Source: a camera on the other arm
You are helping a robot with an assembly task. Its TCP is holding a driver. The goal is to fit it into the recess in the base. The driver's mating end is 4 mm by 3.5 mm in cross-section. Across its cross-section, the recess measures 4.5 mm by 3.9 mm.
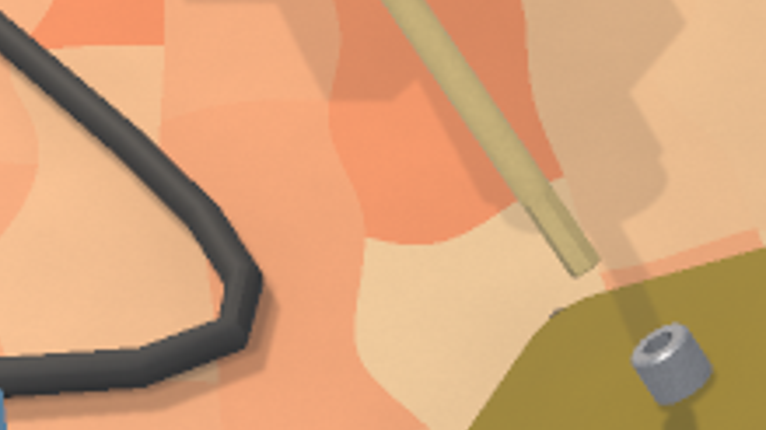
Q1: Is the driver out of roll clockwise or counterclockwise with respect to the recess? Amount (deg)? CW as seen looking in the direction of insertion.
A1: Unclear from this view: somewhere between 14° clockwise and 32° counterclockwise. I'd look again from closer, or from another side.
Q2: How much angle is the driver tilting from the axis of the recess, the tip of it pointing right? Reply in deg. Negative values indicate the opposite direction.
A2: 1
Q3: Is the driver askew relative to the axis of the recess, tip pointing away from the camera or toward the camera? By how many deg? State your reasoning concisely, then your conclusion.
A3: If it were straight, the driver would be seen about 69° from end-on
It's seen about 80° from end-on
Its tail end leans 80 - 69 = 11° away from the camera, so its tip points toward the camera
=> Toward, 11°
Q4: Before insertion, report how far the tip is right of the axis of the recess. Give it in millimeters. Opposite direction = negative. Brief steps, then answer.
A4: Tip at (586, 269), recess at (657, 343)
Gap along the axis ≈ 11.9 mm
Pushed straight in, it lands at (640, 351)
Its miss has a component of 19.0 px left
Scale that way ≈ 8.84 px/mm
Offset = 19.0 / 8.84 = 2.1 mm
=> -2.1
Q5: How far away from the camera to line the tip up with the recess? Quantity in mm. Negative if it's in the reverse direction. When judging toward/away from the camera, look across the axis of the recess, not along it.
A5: -0.8
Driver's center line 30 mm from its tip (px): (436, 49)
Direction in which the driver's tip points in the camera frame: [0.55, 0.83, 0.08]
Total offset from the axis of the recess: 2.3 mm
